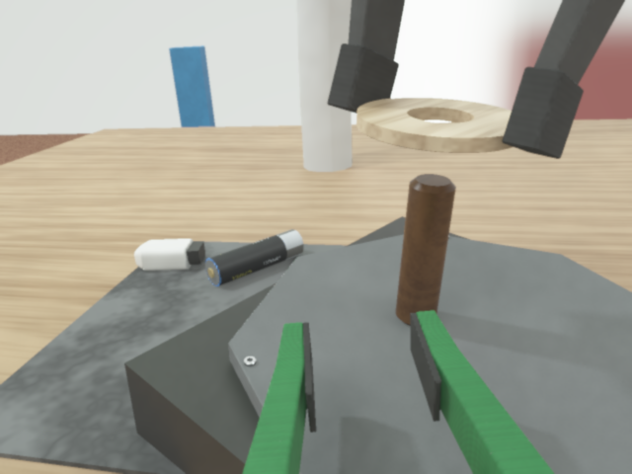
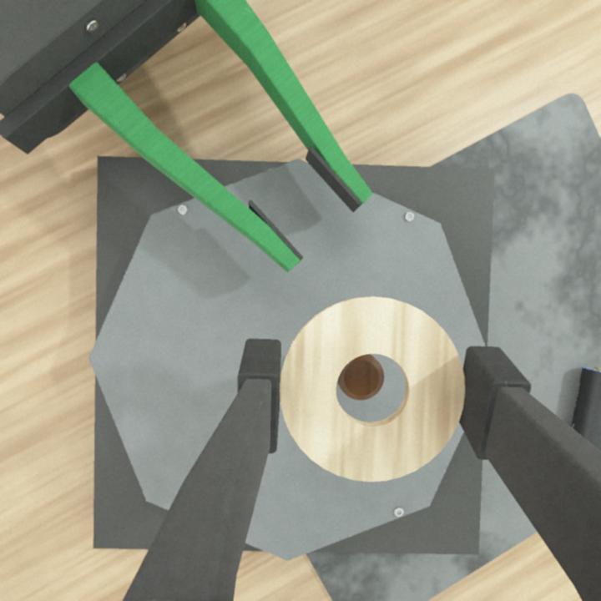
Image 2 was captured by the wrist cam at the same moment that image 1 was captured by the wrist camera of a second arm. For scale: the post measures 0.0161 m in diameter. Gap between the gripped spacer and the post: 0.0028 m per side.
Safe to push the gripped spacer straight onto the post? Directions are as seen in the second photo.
Yes. It's lined up and straight, so slide it straight on.
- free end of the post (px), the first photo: [433, 179]
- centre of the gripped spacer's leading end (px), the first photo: [438, 128]
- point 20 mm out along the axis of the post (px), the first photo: [440, 122]
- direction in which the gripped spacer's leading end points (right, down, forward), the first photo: [-0.02, 0.89, 0.46]
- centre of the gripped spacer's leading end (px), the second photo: [370, 386]
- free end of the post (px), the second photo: [361, 378]
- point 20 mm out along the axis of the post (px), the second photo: [371, 391]
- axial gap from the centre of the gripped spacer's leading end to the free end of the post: 1.82 cm
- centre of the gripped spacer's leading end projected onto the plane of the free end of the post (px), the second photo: [361, 375]
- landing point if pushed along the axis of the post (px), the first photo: [431, 180]
